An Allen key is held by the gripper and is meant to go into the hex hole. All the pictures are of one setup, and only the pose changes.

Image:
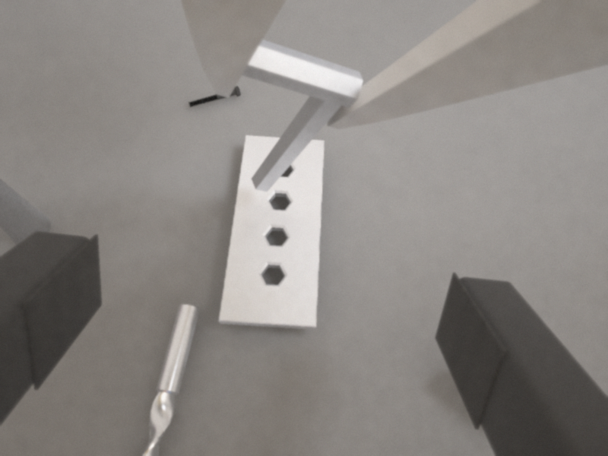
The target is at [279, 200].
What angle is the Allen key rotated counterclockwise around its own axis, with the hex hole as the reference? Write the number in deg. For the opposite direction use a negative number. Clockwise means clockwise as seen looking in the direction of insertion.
0
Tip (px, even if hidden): [262, 181]
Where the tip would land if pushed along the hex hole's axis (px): [263, 201]

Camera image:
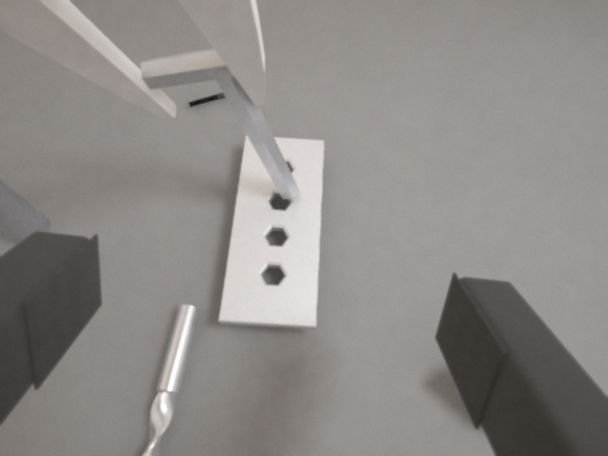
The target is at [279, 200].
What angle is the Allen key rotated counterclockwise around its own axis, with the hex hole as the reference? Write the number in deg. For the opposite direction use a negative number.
-2
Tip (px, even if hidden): [289, 191]
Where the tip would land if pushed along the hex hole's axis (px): [289, 193]

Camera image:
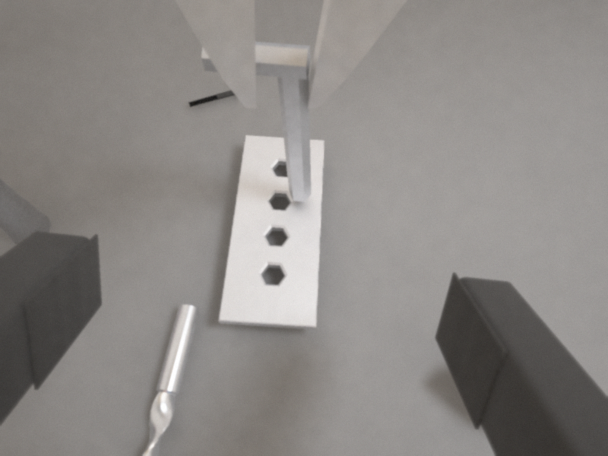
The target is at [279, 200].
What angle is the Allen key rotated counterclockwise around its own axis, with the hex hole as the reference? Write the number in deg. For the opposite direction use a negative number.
-5
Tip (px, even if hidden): [300, 193]
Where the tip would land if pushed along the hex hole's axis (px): [300, 198]

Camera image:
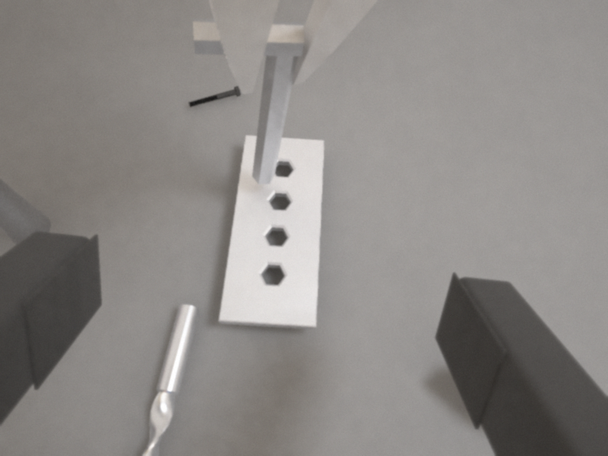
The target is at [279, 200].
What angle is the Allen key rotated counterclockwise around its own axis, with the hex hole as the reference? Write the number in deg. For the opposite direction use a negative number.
12
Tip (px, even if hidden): [263, 176]
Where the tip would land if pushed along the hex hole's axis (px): [264, 187]

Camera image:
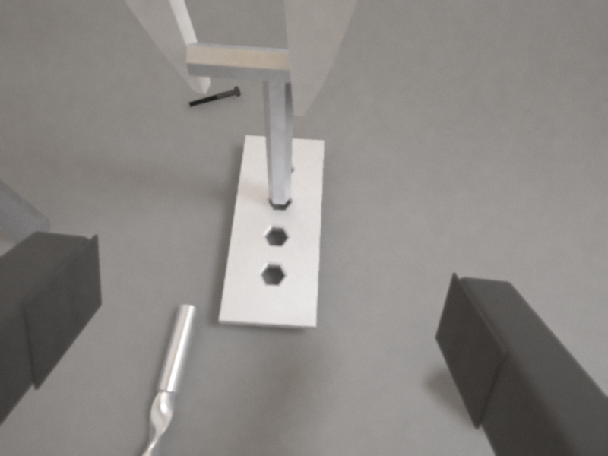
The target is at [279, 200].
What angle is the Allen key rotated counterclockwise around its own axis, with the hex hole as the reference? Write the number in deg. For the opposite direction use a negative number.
0
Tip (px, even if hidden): [279, 196]
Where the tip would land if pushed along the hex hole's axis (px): [279, 200]

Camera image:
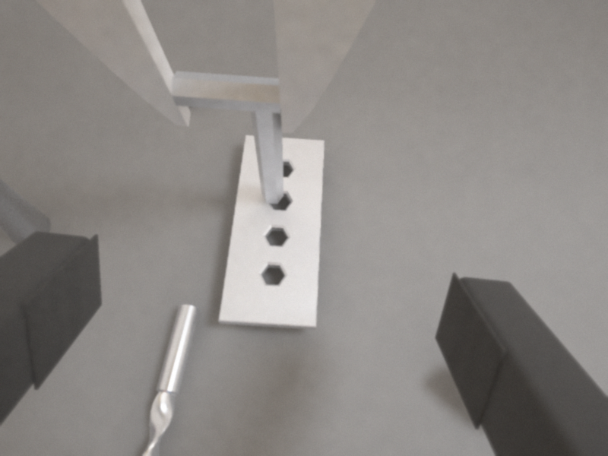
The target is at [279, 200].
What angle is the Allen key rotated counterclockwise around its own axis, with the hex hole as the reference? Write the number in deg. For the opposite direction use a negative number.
0
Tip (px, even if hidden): [272, 195]
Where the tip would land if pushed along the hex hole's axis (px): [272, 196]

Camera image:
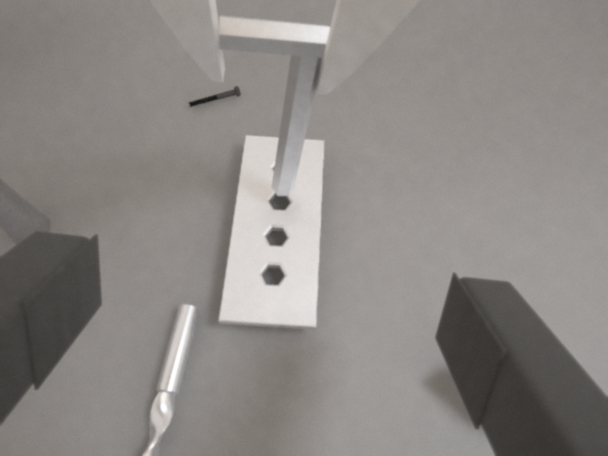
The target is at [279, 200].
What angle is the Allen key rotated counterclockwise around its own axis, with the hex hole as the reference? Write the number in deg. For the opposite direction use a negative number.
7
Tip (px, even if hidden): [282, 188]
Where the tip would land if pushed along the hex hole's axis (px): [282, 198]

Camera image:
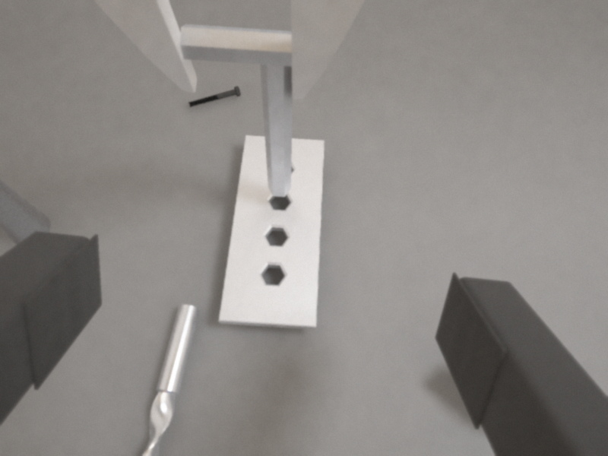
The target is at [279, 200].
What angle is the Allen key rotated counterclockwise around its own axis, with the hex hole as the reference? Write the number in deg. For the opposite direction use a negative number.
0
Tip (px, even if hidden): [279, 188]
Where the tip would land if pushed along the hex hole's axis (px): [279, 200]
